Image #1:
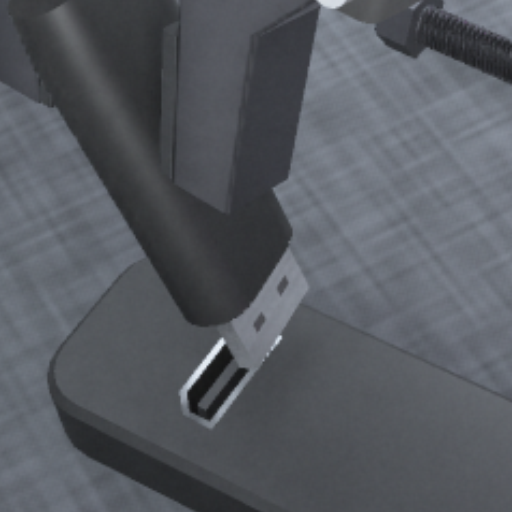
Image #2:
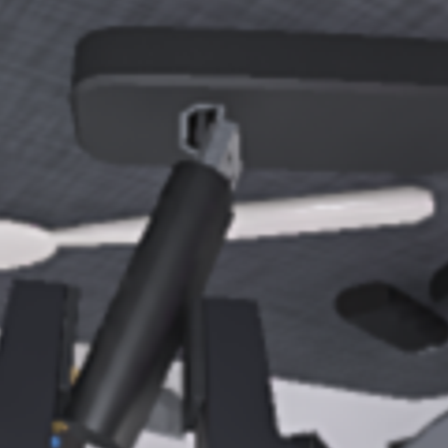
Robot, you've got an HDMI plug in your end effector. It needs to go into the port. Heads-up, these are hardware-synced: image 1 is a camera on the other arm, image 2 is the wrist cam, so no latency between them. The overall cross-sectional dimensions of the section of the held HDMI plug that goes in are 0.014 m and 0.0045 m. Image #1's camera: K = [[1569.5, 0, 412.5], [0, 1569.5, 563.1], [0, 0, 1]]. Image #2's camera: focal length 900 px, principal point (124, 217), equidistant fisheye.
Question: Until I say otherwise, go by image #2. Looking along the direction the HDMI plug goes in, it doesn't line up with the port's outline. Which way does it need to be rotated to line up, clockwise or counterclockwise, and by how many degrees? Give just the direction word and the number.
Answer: clockwise 7
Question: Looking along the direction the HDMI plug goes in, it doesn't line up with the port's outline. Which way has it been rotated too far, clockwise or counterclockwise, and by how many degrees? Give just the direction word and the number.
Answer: counterclockwise 7
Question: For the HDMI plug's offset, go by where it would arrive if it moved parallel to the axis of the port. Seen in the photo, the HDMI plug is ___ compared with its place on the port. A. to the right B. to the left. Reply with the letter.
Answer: A
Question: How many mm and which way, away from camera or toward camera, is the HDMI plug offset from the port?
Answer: 5.2 mm toward the camera.
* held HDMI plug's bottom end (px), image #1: (270, 327)
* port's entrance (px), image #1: (225, 371)
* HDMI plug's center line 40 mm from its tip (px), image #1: (118, 55)
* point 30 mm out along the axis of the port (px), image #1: (189, 208)
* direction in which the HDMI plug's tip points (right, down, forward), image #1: [0.33, 0.60, 0.73]
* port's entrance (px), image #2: (201, 130)
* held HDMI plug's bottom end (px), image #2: (226, 143)
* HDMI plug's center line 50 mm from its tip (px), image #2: (97, 435)
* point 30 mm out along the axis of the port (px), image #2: (198, 302)
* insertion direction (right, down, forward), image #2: [0.05, -0.91, 0.42]
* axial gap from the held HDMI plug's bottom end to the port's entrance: 5.3 mm
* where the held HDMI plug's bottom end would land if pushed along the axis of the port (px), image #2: (226, 114)
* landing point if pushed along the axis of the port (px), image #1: (274, 353)
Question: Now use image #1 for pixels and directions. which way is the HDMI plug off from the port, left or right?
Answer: right
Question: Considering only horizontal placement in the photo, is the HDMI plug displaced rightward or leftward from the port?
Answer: It's displaced rightward.
